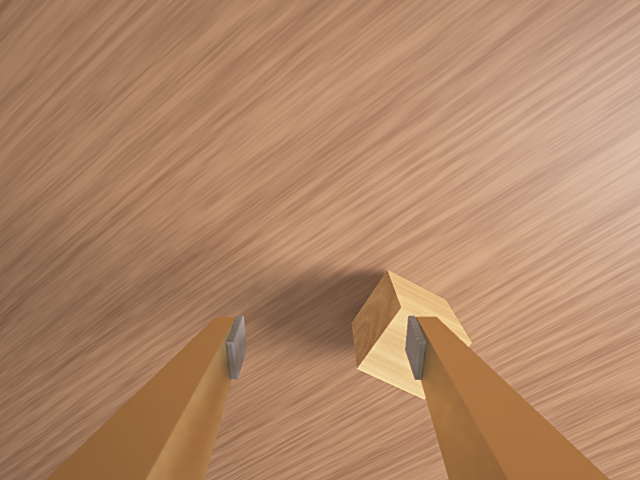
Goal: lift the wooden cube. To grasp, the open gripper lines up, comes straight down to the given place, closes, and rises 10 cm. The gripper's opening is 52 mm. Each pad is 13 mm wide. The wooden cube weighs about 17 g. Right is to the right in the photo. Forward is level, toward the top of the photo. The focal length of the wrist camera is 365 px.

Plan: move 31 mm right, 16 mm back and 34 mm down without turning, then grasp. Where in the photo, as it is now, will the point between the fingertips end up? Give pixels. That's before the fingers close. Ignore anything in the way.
(398, 318)

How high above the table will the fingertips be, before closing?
7 mm

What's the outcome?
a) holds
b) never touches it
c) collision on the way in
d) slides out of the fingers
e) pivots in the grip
a

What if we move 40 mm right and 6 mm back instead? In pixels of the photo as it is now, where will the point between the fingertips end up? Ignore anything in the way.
(447, 348)

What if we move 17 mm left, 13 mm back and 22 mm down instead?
(281, 327)

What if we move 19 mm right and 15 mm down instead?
(377, 308)
